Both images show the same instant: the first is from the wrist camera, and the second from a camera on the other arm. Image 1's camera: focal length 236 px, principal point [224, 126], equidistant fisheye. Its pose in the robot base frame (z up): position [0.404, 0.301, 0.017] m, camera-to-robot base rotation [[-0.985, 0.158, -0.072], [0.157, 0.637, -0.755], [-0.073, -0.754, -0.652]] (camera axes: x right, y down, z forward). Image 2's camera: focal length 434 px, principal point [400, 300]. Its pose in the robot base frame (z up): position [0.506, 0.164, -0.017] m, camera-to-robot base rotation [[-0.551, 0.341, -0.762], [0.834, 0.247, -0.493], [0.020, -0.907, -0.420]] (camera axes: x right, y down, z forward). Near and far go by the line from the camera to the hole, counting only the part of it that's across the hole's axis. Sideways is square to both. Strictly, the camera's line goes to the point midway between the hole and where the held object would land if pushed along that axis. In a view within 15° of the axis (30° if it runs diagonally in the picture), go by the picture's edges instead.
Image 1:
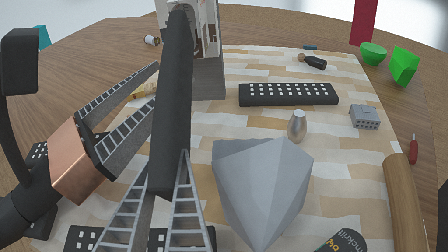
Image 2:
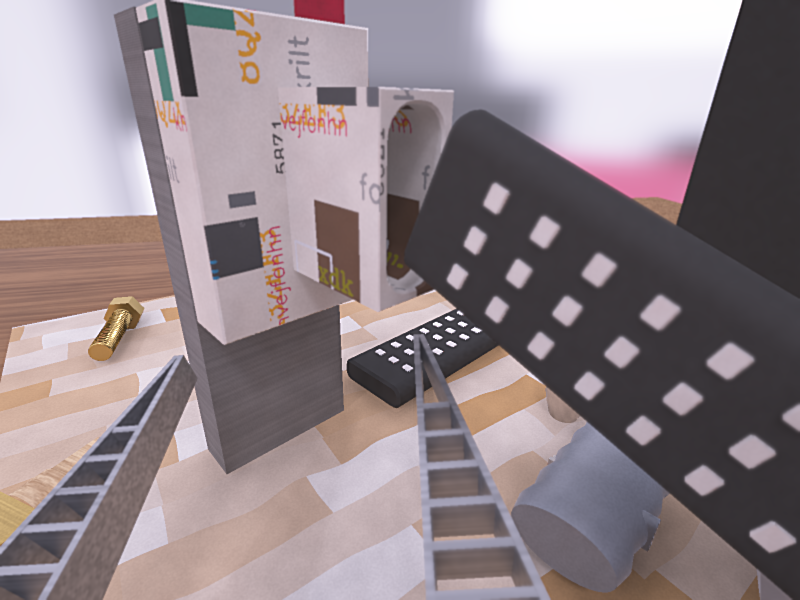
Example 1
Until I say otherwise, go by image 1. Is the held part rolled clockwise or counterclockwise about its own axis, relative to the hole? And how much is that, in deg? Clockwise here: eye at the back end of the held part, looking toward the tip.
1° counterclockwise

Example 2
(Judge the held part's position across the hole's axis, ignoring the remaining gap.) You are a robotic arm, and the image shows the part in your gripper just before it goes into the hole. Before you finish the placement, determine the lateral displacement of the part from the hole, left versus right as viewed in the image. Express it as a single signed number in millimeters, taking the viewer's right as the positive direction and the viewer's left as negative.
-3 mm

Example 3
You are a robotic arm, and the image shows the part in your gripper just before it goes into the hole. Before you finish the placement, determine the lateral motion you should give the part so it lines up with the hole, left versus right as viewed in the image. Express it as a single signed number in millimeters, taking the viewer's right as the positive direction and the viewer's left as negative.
+3 mm

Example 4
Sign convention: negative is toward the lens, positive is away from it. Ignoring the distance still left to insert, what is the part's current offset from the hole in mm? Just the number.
-3

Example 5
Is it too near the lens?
Yes

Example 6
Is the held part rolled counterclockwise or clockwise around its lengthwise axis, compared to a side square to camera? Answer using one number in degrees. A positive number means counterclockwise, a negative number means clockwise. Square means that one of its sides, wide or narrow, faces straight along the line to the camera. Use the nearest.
18

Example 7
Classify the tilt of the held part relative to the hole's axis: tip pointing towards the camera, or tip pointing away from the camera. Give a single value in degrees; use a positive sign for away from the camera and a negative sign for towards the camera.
-15

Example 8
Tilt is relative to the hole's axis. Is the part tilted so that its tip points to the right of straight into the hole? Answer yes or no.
no

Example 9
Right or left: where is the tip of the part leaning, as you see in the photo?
left
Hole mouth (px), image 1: [185, 30]
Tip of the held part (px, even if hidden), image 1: [182, 29]
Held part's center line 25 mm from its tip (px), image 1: [179, 50]
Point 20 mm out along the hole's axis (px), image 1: [180, 39]
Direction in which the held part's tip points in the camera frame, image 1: [-0.04, -0.90, 0.44]
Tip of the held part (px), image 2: [439, 193]
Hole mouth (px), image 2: [415, 204]
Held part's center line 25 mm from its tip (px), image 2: [520, 253]
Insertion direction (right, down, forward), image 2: [-0.69, -0.32, 0.65]
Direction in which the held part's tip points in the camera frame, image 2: [-0.68, -0.62, 0.39]
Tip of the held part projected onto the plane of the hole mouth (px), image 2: [415, 188]
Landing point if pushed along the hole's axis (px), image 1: [184, 26]

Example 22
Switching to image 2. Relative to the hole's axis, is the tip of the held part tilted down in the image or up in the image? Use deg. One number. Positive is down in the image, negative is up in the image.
-21

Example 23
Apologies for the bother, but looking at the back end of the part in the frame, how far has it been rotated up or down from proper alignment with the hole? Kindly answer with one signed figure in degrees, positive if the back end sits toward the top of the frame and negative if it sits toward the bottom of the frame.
-21°
